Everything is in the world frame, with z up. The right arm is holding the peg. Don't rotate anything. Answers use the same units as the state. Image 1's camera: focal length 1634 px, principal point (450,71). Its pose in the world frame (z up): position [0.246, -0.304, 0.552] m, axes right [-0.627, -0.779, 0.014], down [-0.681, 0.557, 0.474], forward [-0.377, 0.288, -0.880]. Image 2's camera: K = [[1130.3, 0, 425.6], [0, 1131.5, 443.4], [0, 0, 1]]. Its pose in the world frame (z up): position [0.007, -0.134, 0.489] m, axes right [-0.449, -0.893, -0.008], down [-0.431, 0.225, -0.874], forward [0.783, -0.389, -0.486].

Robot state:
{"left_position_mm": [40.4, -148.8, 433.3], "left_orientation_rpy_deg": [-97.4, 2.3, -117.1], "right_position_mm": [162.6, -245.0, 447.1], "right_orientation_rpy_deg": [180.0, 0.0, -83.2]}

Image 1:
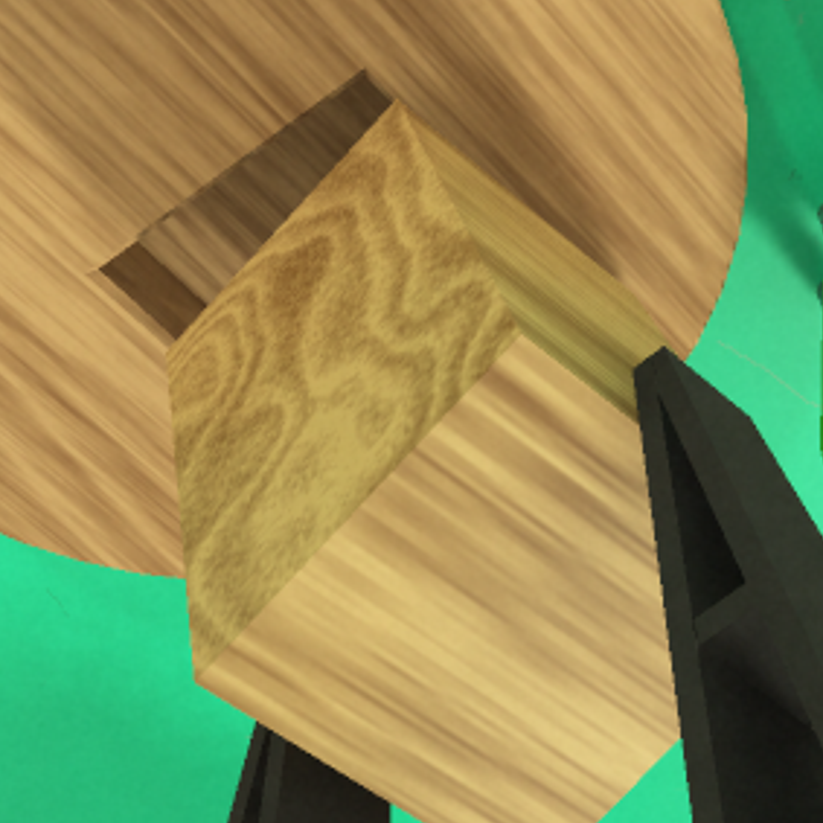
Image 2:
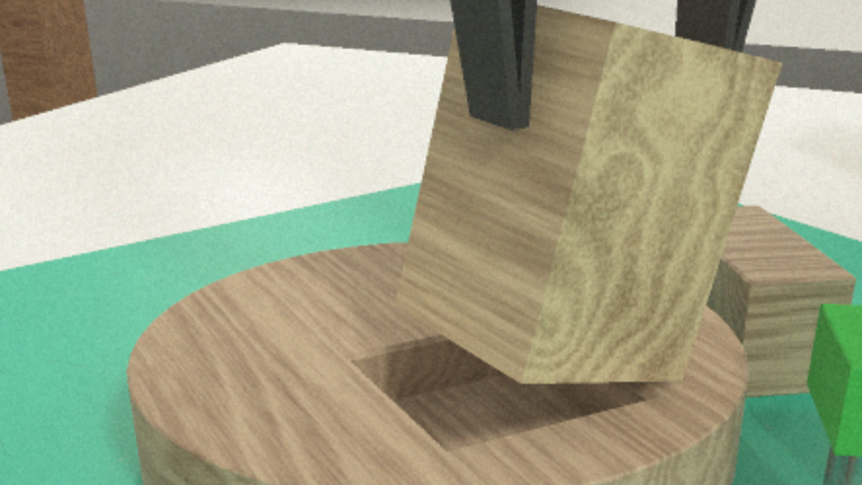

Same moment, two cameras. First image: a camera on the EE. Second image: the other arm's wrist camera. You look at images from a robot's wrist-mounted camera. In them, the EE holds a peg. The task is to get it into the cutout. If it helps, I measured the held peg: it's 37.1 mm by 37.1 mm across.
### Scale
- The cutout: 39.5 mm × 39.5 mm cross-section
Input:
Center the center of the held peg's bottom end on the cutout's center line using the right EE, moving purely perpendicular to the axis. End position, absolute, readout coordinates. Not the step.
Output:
[166.4, -238.8, 447.1]
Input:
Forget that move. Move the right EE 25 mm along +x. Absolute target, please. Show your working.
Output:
Now at [162.6, -245.0, 447.1]
Move by [25.0, 0.0, 0.0]
x: 162.6 + 25.0 = 187.6
y: -245.0 + 0.0 = -245.0
z: 447.1 + 0.0 = 447.1
Answer: [187.6, -245.0, 447.1]
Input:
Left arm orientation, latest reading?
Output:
[-97.4, 2.3, -117.1]
